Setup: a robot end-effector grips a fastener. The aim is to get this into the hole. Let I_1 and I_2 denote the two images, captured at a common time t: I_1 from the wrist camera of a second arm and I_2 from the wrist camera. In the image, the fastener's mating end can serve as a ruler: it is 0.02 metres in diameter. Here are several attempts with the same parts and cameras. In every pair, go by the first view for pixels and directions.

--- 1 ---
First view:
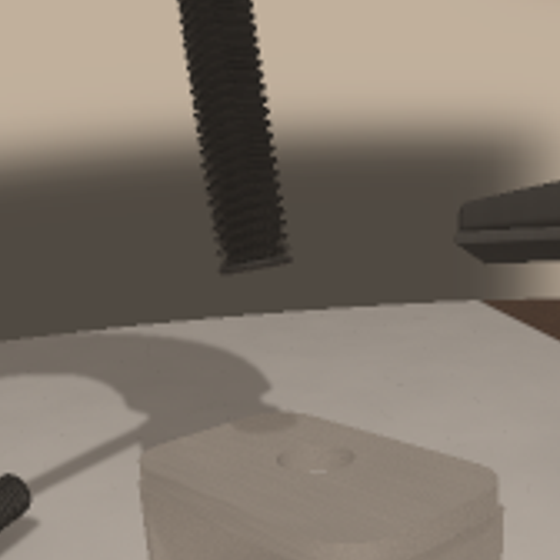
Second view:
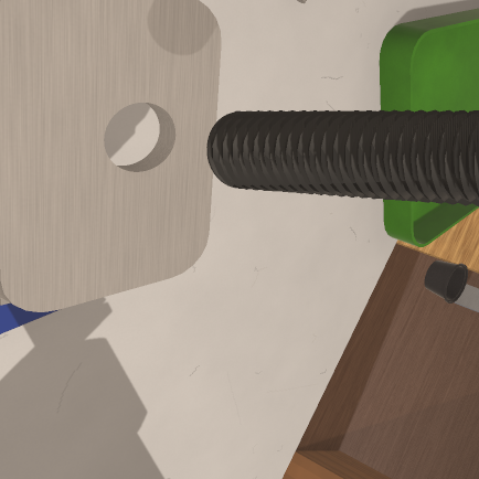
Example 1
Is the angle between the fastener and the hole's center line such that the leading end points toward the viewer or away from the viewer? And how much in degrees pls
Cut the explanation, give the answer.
Toward, 9.9°
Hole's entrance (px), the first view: [316, 457]

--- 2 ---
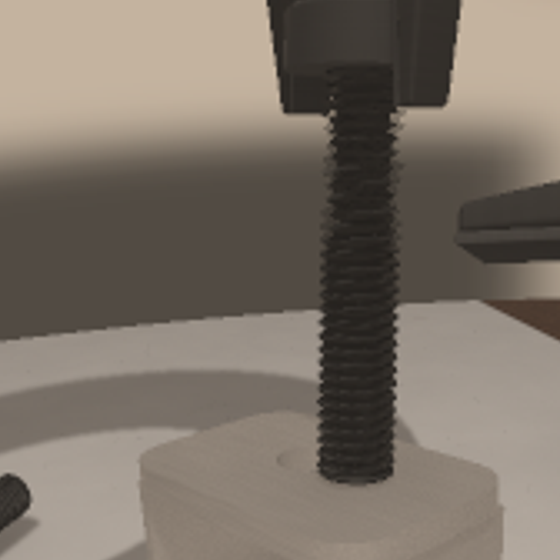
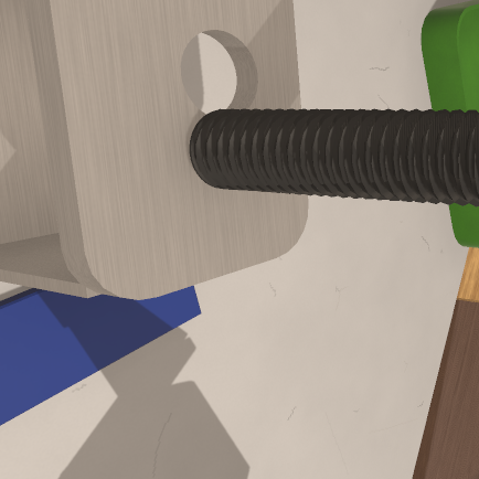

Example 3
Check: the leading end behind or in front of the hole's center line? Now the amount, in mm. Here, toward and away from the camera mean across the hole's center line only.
In front, 15 mm

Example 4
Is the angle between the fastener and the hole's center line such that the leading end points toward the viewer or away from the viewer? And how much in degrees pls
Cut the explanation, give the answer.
Toward, 1.8°
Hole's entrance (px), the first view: [316, 457]

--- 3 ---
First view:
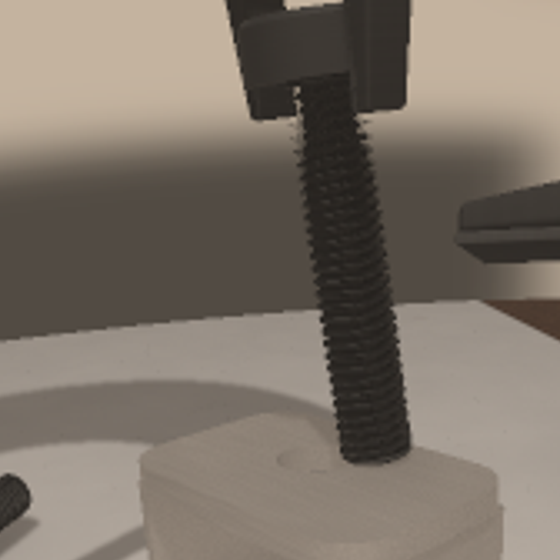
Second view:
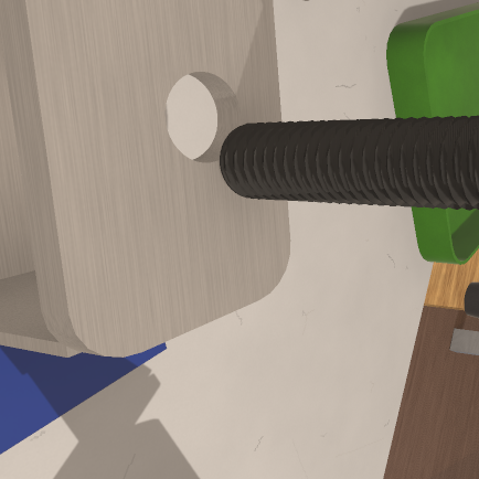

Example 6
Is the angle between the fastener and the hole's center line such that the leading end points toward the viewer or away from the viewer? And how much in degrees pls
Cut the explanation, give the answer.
Away, 3.2°
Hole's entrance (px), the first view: [316, 457]

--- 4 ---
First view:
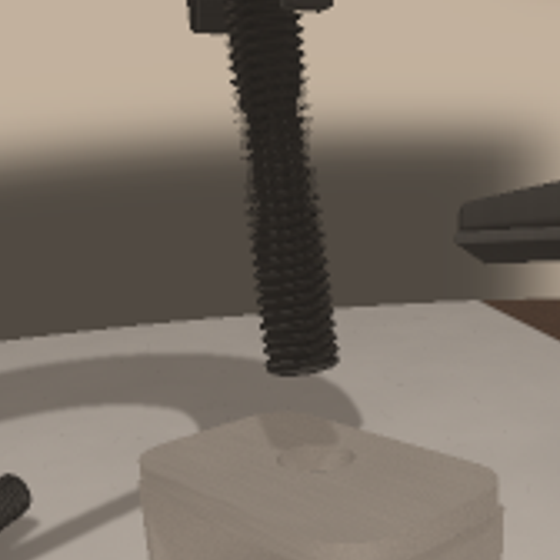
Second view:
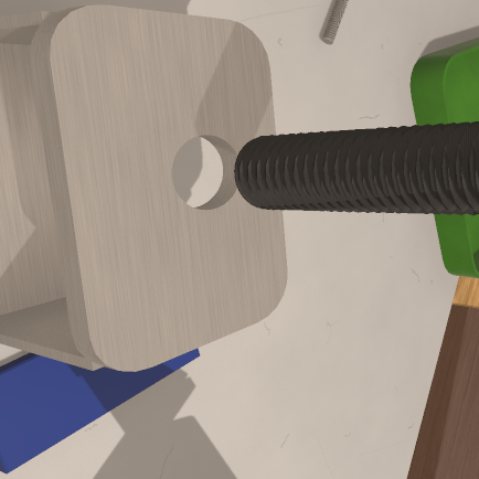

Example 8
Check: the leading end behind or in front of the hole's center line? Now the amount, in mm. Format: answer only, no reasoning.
0 mm
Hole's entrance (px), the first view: [316, 457]
